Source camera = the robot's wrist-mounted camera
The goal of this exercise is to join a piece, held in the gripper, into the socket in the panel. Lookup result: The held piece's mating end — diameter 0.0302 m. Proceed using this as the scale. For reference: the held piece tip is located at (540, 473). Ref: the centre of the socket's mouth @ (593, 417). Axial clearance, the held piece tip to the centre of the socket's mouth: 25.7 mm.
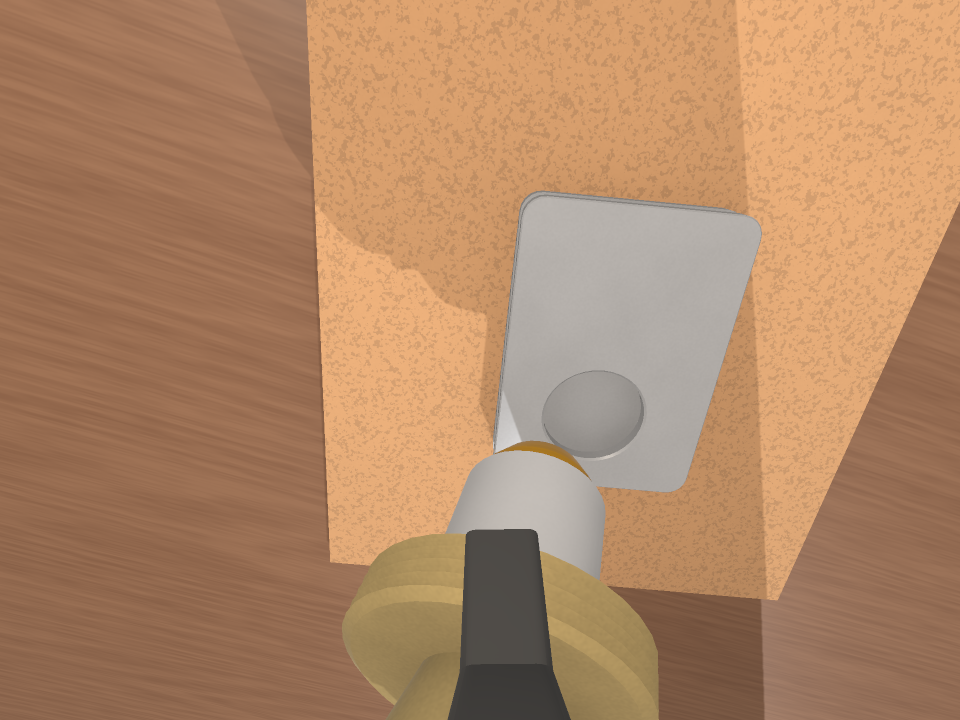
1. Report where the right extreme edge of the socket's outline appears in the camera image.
(644, 406)
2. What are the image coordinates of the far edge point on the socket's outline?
(602, 457)
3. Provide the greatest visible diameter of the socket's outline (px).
102
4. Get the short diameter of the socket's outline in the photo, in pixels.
86
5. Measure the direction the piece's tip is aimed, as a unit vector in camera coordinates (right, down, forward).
[0.27, -0.54, 0.80]
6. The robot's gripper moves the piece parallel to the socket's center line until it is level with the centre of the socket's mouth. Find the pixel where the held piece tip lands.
(533, 422)
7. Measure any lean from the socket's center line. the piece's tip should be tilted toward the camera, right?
no
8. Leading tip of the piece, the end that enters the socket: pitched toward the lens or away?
Toward the lens
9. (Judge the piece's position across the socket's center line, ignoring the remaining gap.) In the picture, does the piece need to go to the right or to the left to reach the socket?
It needs to go to the right.
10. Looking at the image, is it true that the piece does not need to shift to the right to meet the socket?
No
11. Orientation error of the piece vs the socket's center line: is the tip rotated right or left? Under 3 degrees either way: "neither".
Right
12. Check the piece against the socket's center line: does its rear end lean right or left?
Left
